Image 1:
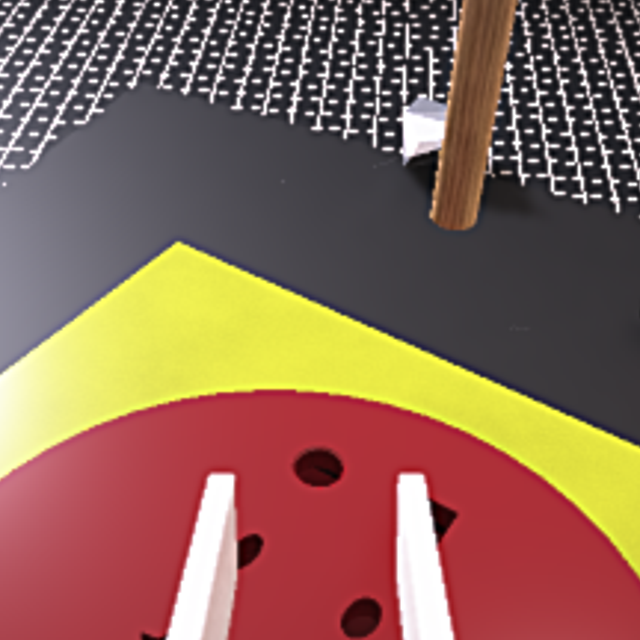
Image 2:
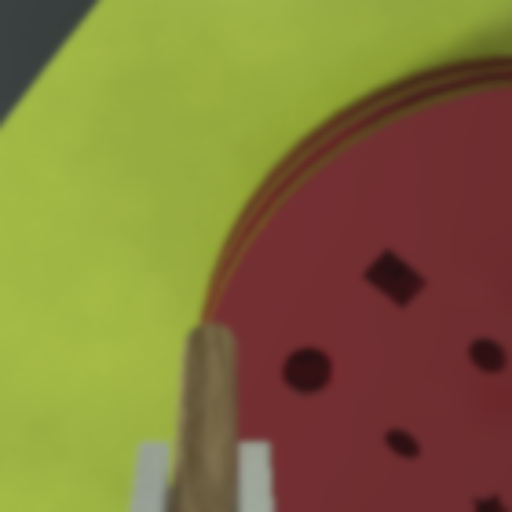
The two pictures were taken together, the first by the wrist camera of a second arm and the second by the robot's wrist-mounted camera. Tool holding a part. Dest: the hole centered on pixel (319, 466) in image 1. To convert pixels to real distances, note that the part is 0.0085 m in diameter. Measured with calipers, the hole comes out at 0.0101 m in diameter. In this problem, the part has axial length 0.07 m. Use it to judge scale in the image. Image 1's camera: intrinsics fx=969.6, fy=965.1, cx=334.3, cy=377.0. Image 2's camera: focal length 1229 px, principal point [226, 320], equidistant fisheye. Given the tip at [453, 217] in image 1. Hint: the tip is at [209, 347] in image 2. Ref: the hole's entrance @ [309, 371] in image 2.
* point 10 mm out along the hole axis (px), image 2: [311, 392]
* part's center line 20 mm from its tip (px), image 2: [207, 403]
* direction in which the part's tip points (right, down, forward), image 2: [0.00, -0.37, 0.93]
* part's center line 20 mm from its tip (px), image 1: [469, 123]
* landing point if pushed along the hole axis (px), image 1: [424, 395]
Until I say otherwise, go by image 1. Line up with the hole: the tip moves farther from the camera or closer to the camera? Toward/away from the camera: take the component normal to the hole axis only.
closer
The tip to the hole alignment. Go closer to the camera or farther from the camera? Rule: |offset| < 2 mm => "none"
closer
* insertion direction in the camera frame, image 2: [0.01, -0.37, 0.93]
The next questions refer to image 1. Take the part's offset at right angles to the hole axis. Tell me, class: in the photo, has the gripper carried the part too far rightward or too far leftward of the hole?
It has carried it too far rightward.
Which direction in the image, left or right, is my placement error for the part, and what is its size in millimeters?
Right, 21 mm
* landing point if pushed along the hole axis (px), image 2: [215, 249]
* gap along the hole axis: 48 mm
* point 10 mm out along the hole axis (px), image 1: [321, 434]
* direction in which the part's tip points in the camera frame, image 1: [-0.05, 0.71, 0.70]
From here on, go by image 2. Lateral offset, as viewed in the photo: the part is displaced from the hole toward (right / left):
Left
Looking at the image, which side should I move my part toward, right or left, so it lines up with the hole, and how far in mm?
Right, 17 mm
